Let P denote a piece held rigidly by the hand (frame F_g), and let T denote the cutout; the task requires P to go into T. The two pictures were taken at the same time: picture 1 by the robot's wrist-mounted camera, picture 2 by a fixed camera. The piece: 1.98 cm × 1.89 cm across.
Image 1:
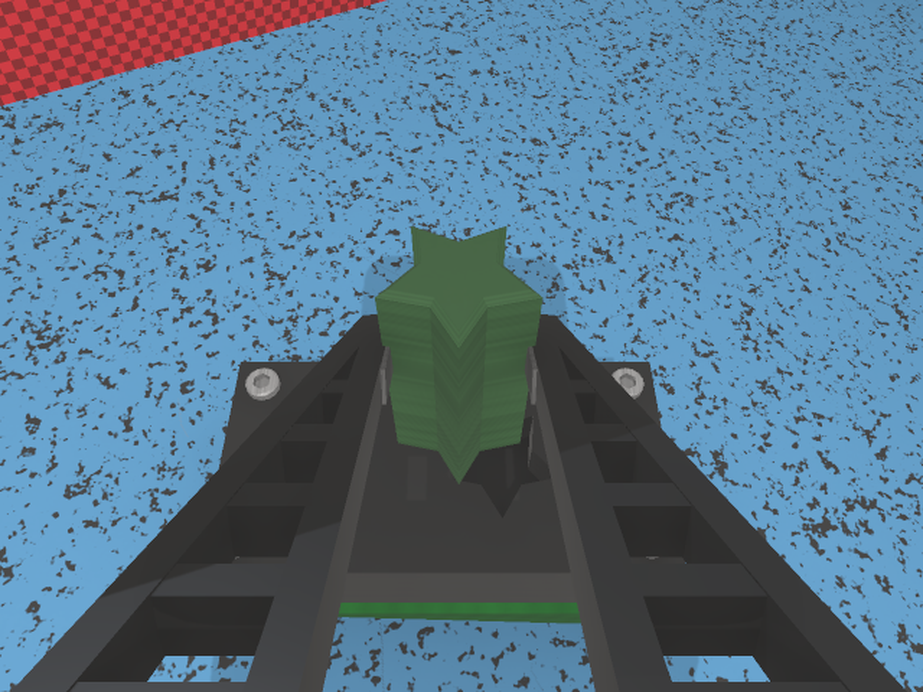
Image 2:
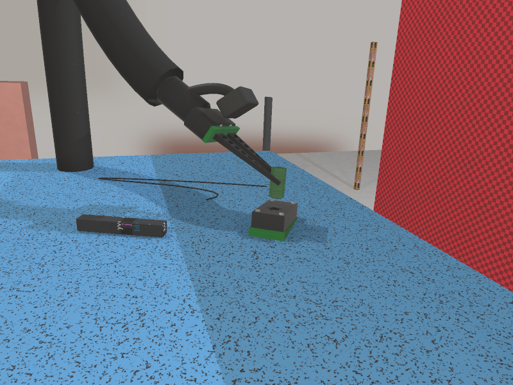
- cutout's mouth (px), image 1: (500, 459)
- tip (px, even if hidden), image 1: (458, 428)
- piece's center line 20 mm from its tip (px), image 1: (458, 362)
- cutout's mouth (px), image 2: (274, 208)
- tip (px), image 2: (276, 197)
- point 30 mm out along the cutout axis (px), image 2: (276, 185)
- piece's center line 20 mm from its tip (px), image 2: (277, 182)
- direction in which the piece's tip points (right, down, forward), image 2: [-0.09, 0.98, 0.20]
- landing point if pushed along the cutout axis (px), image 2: (275, 207)
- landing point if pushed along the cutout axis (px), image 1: (458, 460)
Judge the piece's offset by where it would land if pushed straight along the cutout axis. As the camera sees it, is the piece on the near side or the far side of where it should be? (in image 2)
the far side
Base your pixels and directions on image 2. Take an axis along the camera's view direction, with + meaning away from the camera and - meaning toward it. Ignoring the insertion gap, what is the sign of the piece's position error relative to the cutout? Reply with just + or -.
+
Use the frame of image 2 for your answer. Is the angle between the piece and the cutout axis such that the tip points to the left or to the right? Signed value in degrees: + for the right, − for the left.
-1
